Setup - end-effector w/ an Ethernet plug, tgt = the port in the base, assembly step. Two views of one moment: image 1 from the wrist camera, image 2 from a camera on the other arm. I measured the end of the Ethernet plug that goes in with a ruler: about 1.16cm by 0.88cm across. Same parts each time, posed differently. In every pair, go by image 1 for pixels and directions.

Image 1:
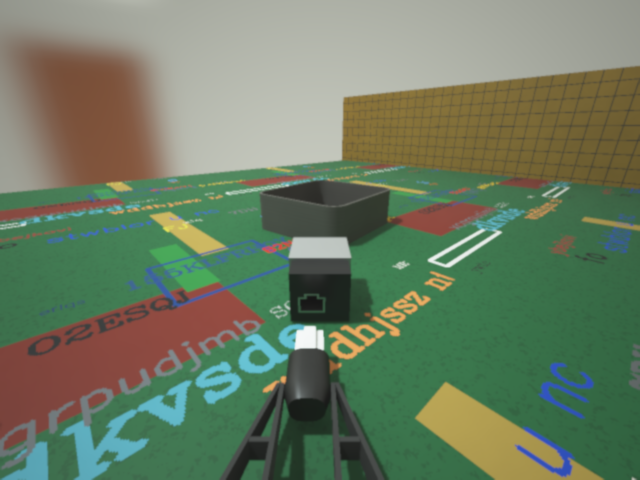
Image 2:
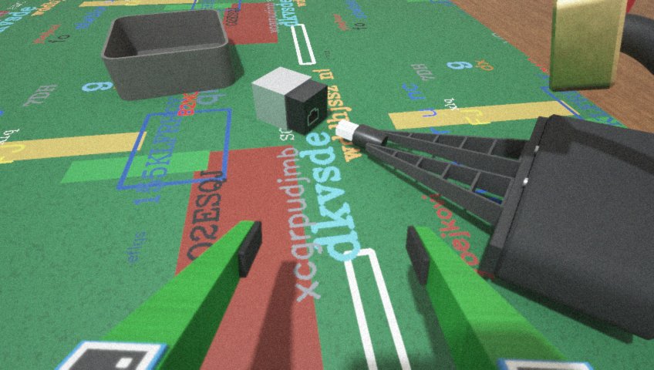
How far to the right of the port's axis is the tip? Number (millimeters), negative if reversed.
0.0

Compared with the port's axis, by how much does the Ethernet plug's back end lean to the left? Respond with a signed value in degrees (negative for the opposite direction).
0

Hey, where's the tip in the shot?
[310, 336]

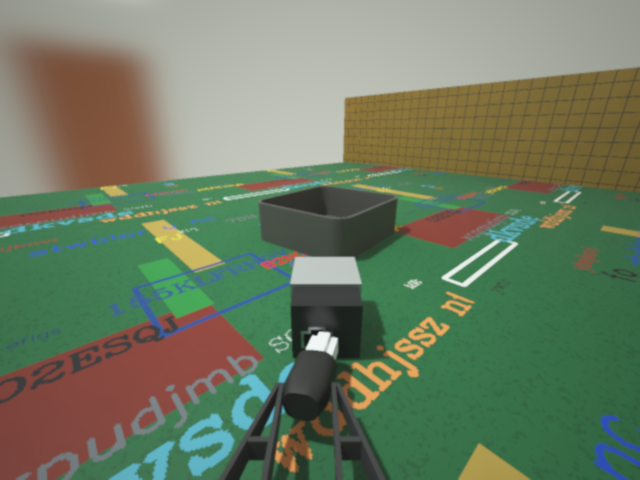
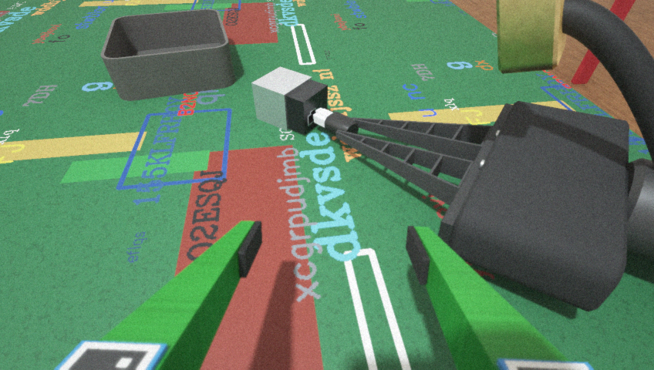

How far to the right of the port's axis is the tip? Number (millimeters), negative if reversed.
3.8

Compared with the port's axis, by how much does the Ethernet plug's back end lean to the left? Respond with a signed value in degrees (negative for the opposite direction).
14

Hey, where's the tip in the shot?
[325, 342]

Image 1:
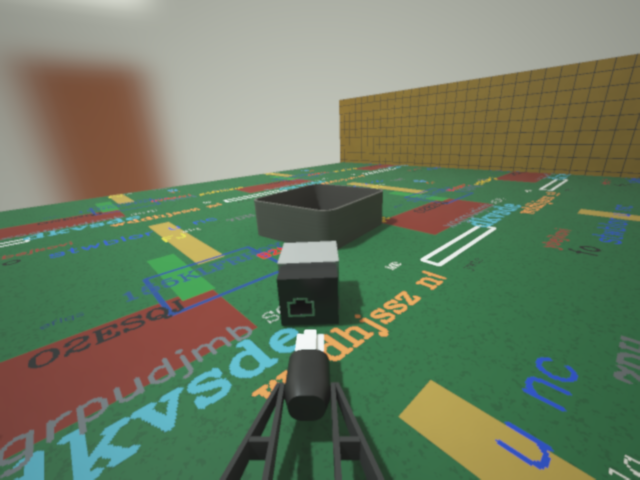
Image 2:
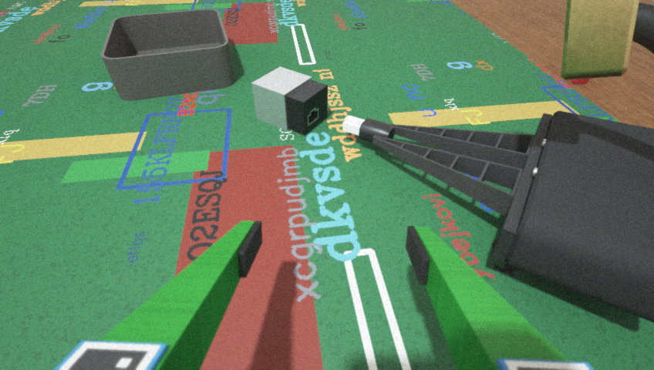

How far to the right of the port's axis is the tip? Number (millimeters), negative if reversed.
5.9

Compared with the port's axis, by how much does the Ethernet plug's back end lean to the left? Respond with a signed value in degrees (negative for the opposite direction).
1

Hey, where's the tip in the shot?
[310, 340]
